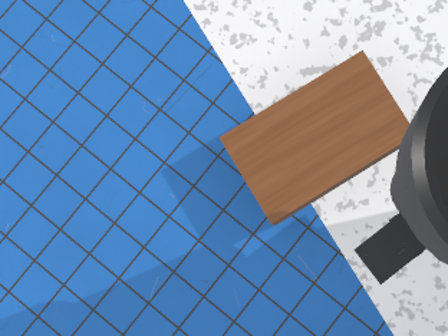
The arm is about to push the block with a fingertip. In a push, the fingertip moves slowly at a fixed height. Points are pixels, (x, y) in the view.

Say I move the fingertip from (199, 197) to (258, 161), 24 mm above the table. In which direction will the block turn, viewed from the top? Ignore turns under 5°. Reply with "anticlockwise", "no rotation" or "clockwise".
no rotation
